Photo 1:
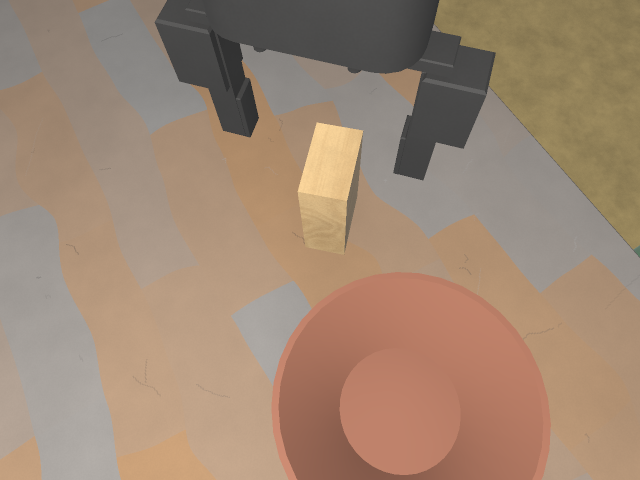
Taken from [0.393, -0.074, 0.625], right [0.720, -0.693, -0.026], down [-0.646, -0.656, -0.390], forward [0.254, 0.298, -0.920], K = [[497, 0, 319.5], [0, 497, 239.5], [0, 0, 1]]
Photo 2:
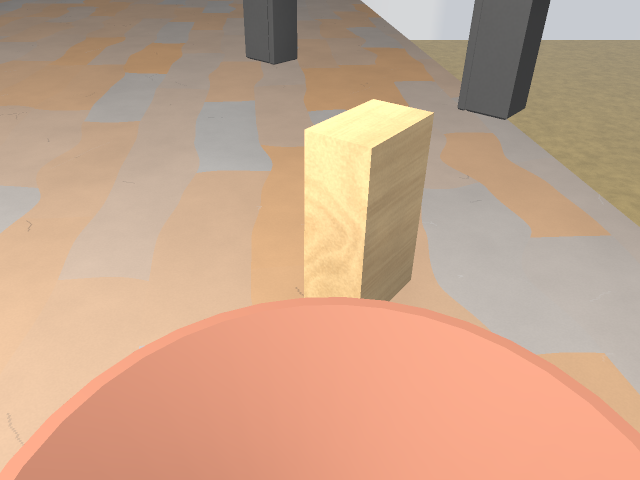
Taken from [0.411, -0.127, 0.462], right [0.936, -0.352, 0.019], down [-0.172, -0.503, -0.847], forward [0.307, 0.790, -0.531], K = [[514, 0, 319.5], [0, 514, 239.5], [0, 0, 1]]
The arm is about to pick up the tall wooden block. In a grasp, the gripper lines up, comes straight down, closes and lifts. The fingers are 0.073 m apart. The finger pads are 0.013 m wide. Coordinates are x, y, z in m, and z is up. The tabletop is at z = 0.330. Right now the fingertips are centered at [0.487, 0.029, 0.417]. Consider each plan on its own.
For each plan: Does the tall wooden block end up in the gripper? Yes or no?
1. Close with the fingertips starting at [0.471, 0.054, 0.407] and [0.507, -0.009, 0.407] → No
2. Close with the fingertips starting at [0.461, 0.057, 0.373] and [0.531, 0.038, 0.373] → No
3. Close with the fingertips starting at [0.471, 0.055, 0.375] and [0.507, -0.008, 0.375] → Yes
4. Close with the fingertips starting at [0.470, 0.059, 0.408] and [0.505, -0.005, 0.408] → No
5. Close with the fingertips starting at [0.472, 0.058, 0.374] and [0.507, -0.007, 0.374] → Yes
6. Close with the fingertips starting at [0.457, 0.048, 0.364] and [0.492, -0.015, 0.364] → Yes
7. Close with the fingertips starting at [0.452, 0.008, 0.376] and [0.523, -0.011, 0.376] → No
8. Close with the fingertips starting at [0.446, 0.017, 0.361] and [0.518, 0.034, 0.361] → Yes
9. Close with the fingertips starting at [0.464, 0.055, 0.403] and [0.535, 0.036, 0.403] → No
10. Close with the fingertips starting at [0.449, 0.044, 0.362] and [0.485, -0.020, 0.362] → Yes
